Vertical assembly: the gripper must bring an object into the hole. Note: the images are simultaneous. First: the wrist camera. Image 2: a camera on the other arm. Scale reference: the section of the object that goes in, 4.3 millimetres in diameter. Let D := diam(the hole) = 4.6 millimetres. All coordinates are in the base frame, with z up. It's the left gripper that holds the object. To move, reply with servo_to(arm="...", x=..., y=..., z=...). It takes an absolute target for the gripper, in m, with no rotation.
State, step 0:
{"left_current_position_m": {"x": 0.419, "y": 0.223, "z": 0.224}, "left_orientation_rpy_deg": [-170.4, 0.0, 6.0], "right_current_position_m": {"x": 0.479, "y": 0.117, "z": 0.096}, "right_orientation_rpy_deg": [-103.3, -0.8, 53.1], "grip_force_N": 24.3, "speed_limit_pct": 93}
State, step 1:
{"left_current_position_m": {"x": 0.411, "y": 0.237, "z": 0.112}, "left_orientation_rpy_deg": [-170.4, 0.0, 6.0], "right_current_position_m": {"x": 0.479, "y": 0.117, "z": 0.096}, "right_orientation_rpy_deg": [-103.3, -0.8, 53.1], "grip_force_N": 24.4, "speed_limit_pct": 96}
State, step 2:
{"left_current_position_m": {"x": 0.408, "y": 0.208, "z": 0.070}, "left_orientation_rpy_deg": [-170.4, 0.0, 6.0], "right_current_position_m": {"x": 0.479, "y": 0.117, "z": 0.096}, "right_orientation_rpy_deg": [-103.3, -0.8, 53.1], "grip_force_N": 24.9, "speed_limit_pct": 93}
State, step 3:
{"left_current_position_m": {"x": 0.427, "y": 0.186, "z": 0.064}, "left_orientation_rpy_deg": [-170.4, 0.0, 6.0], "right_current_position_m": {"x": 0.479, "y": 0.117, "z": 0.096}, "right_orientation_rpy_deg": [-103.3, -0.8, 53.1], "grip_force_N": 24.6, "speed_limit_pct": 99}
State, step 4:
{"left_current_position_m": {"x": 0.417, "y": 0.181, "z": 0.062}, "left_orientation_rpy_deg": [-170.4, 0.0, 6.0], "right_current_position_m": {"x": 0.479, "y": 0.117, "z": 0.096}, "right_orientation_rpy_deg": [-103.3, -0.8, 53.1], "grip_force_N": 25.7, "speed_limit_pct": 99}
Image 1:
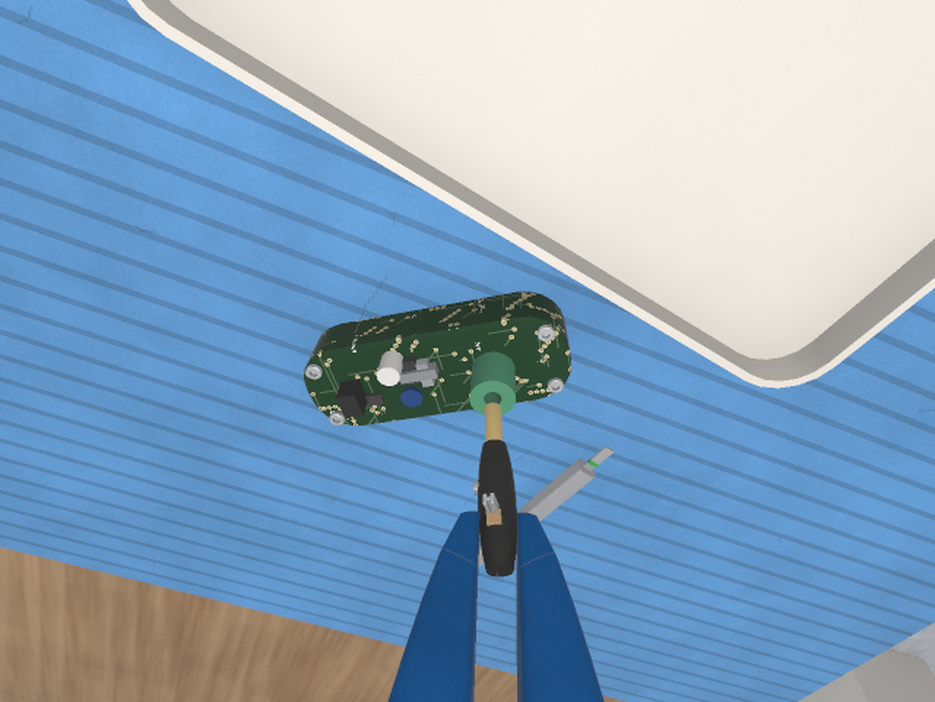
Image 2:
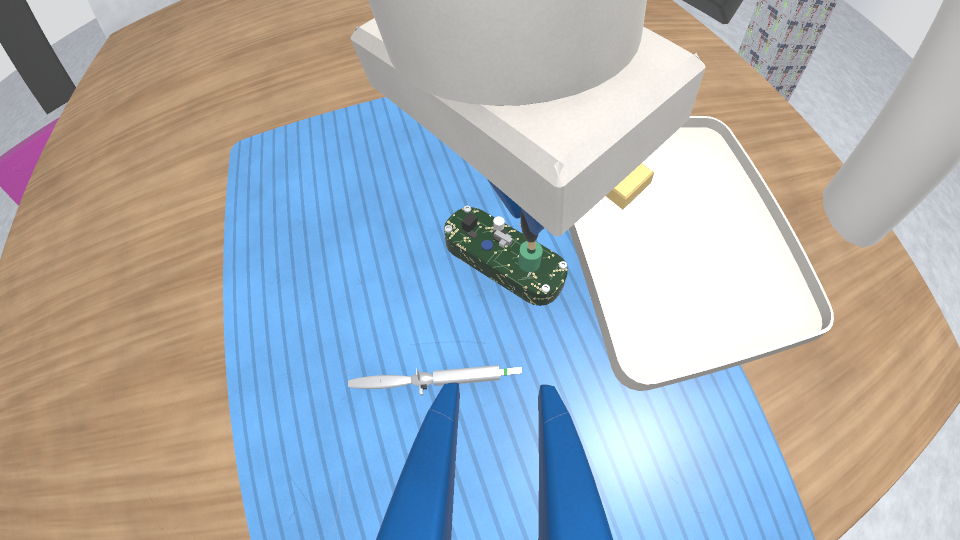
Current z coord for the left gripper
0.062
